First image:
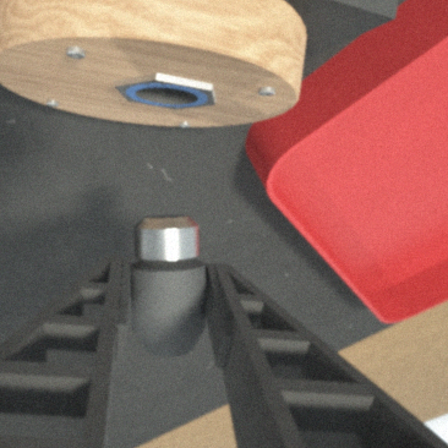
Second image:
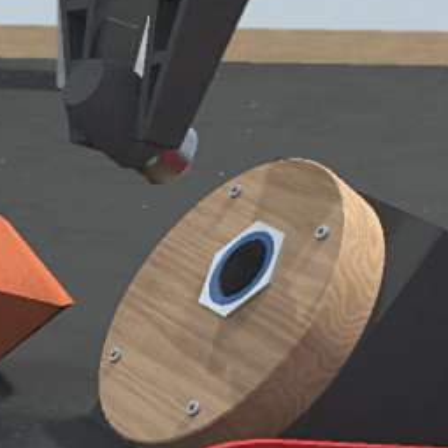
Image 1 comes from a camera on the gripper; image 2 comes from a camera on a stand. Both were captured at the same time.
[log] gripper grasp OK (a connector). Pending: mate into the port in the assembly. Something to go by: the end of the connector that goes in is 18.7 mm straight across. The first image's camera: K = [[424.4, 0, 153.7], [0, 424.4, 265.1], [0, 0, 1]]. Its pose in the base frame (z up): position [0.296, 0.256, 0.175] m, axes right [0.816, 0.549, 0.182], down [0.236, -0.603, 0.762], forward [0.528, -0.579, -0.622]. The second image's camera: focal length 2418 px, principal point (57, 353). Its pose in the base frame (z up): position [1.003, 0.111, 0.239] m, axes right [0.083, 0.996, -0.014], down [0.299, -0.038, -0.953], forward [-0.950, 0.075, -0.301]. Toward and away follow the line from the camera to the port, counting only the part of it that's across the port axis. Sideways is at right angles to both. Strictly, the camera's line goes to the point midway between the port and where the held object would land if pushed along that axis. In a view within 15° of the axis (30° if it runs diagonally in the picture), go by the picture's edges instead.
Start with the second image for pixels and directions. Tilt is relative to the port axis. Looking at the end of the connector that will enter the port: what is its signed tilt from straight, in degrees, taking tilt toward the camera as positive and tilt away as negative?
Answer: -7.4°
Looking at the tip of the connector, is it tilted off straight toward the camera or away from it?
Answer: Away
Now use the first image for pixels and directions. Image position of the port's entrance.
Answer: (166, 96)
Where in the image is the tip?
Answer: (165, 216)
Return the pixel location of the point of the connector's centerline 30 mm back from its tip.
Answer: (168, 316)
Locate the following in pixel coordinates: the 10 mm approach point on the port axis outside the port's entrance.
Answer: (163, 130)
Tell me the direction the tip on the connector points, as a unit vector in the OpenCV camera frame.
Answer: [-0.03, -0.98, -0.18]
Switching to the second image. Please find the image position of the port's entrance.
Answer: (241, 267)
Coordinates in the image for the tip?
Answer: (177, 161)
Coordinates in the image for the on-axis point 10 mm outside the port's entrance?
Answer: (217, 248)
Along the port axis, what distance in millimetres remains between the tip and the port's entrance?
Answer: 36 mm
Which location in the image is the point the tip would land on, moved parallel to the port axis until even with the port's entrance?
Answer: (264, 232)
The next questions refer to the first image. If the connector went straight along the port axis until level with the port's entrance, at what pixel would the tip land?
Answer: (177, 86)
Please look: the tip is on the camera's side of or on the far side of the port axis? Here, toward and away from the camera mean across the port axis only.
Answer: camera's side
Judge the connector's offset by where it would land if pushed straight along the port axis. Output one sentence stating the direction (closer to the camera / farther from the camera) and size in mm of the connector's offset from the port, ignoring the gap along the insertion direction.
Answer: The connector is 12 mm closer to the camera.
